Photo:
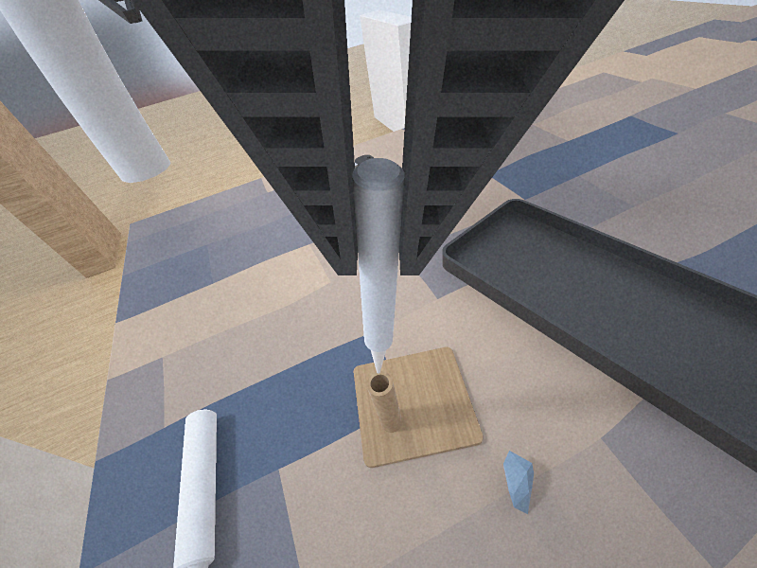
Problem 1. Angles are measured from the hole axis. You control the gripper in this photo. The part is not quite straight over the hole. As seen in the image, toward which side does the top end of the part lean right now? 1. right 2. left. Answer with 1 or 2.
1
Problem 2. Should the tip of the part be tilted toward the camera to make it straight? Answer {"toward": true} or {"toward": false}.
{"toward": true}
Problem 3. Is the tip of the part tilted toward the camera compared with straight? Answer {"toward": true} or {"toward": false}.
{"toward": false}
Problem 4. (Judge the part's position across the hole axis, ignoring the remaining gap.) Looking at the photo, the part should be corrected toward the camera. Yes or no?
Yes
